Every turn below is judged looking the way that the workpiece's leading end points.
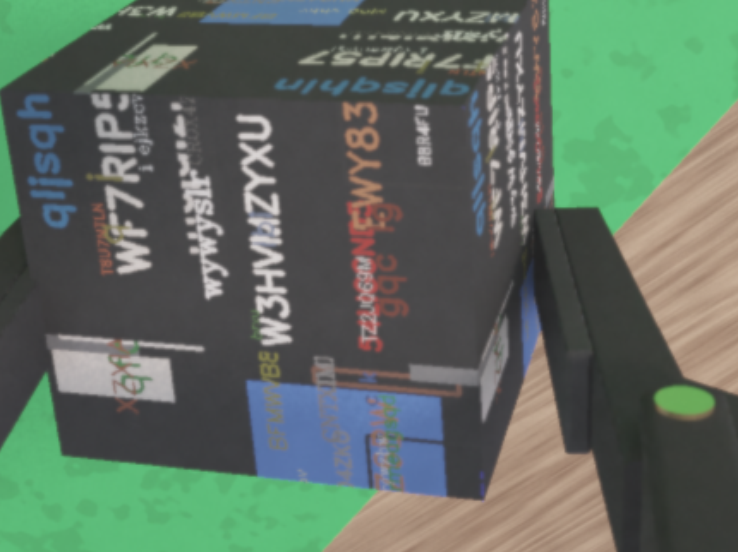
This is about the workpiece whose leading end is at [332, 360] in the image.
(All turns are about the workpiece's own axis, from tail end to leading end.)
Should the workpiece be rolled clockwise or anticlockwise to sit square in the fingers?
Anticlockwise
